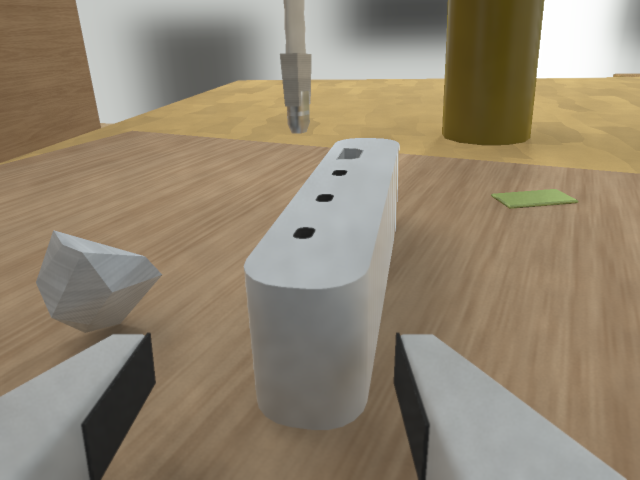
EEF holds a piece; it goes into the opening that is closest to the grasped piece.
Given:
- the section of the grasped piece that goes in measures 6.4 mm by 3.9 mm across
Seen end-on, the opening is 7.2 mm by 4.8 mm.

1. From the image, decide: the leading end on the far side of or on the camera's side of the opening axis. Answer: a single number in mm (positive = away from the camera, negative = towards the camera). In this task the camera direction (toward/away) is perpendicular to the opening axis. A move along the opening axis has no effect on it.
3.1
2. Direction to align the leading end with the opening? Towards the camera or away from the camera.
towards
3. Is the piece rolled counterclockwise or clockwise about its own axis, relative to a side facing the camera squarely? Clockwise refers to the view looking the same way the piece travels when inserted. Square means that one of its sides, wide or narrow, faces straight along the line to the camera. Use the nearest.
clockwise
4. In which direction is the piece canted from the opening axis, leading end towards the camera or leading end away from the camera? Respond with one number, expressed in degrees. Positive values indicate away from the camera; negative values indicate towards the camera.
-5
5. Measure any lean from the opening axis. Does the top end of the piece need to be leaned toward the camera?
Yes
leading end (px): (299, 132)
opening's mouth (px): (304, 232)
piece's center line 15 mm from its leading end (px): (296, 62)
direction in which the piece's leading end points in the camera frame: [0.03, 0.95, 0.32]
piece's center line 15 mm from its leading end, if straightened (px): (296, 62)
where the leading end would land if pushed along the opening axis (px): (303, 228)
